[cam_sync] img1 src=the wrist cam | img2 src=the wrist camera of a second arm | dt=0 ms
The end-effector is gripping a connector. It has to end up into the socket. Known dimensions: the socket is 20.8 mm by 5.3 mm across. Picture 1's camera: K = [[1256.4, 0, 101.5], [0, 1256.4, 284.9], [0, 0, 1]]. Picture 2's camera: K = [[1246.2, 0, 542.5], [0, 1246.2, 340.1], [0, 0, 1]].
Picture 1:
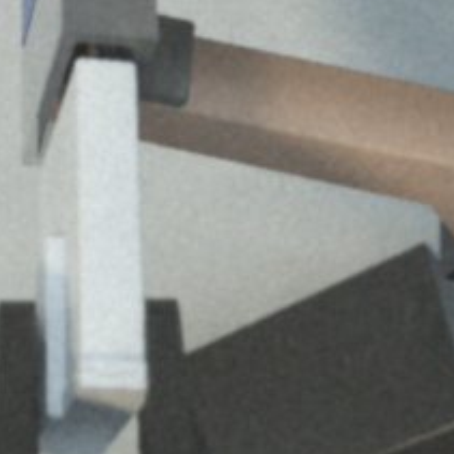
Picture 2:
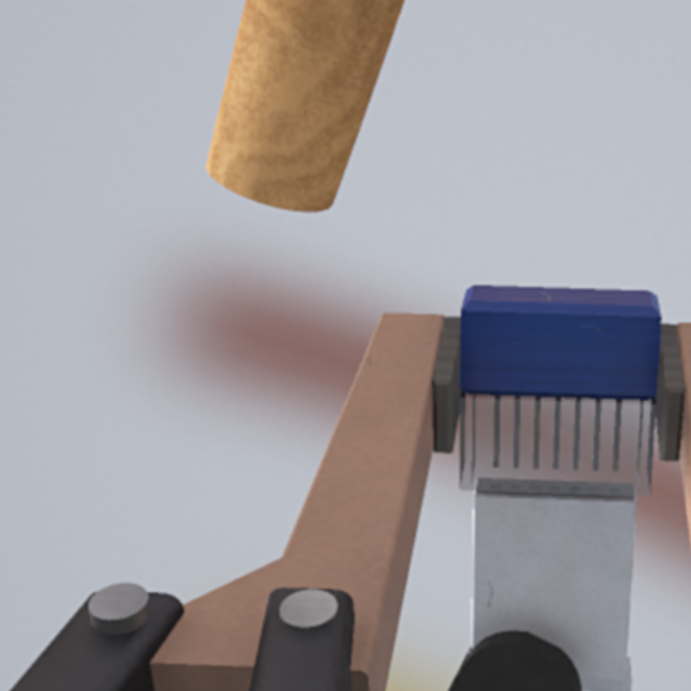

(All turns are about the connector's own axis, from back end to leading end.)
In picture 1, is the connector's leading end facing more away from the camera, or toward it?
Away
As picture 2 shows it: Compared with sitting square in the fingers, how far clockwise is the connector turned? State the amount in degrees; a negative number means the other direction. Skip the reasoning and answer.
-11
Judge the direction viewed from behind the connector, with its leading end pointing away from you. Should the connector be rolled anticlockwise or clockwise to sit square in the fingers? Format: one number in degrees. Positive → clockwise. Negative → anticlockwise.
-11
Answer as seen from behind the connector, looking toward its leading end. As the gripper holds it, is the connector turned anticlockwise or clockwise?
Clockwise
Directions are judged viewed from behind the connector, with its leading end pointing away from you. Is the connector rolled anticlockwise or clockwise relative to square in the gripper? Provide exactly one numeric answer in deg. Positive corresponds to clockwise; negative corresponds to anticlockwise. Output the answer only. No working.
11
